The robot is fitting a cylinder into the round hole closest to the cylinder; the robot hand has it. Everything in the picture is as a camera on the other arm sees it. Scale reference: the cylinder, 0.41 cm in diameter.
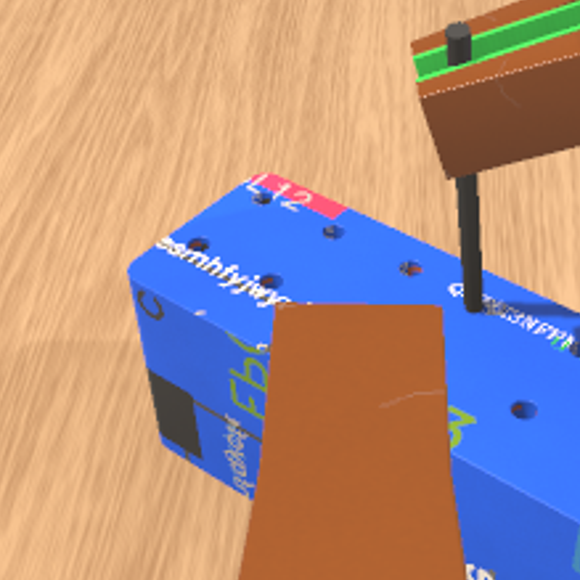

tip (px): (474, 305)
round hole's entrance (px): (493, 306)
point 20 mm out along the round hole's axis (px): (500, 228)
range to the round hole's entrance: 25.7 cm
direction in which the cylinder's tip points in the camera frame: [0.13, 0.55, 0.83]

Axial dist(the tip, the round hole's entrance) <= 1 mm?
yes
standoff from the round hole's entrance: 1 mm
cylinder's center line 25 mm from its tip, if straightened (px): (481, 206)
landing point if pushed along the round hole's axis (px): (474, 307)

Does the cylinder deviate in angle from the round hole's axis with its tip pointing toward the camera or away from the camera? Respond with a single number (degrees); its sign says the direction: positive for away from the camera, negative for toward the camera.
+10.1

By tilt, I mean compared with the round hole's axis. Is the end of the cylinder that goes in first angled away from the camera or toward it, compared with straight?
away

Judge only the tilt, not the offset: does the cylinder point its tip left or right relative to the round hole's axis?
right

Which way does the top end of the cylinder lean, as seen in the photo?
Left
